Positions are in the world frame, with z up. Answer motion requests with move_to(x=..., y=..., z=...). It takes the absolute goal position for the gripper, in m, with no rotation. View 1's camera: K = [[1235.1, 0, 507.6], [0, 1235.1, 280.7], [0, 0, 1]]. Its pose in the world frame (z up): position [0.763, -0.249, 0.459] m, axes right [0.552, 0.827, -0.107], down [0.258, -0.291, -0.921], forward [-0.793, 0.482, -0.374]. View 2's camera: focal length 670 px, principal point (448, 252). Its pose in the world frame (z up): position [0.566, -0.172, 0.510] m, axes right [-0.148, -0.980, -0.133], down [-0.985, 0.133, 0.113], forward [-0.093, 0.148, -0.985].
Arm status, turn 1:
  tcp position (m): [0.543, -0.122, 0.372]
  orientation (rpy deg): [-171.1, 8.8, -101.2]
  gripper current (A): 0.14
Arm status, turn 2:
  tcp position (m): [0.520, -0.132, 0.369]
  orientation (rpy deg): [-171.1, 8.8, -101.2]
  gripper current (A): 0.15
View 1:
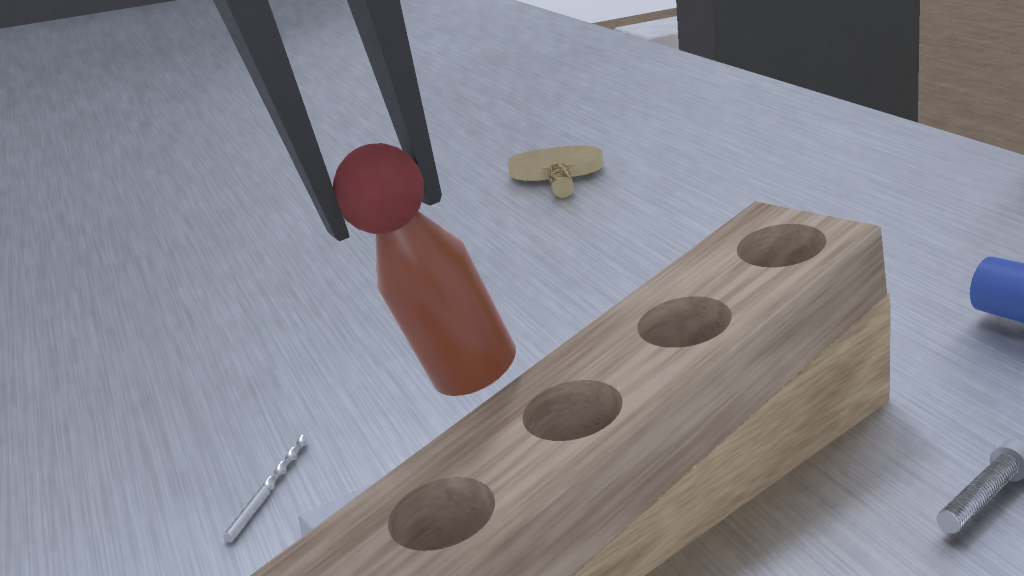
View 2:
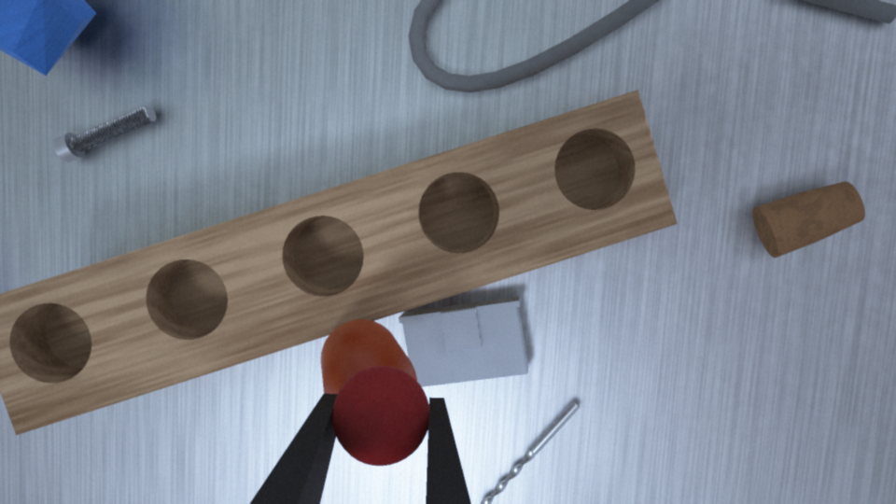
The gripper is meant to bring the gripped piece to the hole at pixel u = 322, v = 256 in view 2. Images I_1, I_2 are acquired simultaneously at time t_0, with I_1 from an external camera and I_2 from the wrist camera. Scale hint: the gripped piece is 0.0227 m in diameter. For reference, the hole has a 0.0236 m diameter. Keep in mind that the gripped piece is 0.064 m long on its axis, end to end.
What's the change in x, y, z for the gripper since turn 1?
[-0.023, -0.010, -0.003]
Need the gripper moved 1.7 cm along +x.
move_to(x=0.537, y=-0.132, z=0.369)
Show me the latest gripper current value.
0.15 A
